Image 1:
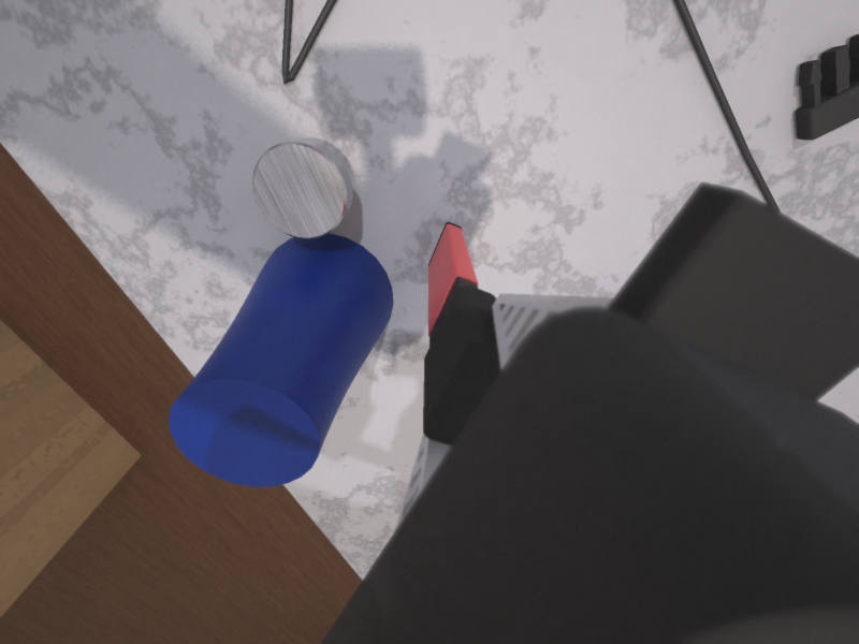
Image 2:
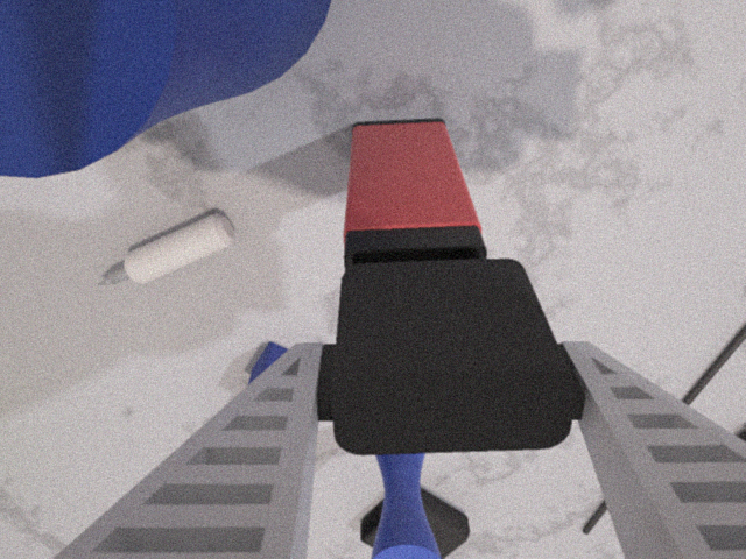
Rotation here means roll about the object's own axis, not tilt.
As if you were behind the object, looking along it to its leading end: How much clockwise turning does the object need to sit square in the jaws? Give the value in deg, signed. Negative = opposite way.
+2
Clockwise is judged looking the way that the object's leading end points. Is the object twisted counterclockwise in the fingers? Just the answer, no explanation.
Yes
